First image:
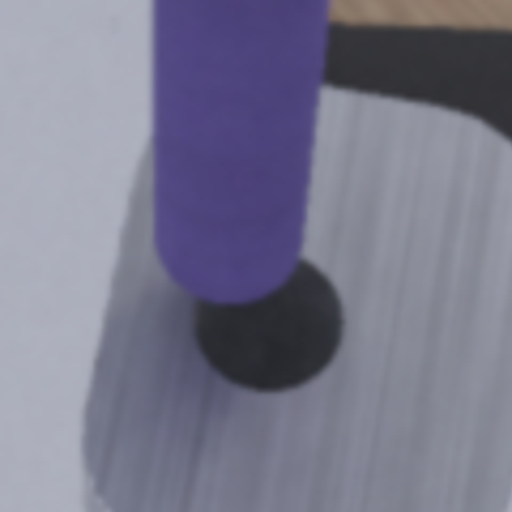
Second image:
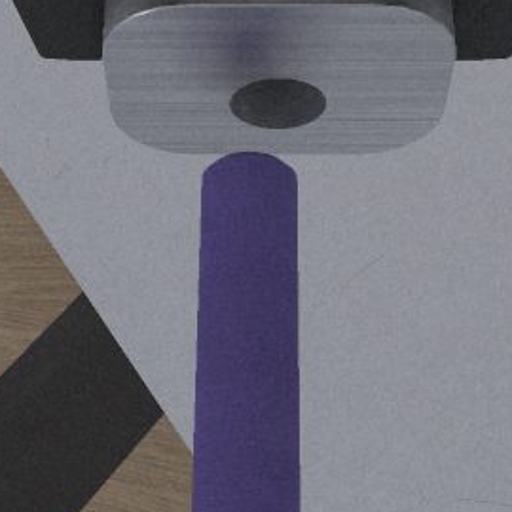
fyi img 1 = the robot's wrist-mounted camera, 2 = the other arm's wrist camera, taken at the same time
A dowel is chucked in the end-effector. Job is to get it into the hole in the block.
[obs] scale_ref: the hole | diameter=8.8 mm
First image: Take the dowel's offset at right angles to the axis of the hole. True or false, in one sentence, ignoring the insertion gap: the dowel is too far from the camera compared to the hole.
True, it is too far from the camera.
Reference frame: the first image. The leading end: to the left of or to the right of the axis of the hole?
Left
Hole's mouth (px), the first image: (268, 320)
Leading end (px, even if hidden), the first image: (228, 238)
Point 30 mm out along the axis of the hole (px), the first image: (291, 111)
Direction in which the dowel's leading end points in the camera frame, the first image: [-0.02, 0.43, 0.90]
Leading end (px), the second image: (249, 169)
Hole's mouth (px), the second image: (278, 104)
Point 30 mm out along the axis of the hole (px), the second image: (282, 429)
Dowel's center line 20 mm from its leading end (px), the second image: (247, 383)
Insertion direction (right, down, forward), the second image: [0.00, -0.84, 0.54]
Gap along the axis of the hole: 5.1 mm
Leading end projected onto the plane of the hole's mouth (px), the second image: (249, 121)
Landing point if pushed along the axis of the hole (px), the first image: (226, 270)
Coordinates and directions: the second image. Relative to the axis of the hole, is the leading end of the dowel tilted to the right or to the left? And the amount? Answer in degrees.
0.6 degrees right
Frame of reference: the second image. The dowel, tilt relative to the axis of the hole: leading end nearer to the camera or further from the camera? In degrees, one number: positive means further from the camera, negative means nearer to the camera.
-0.5
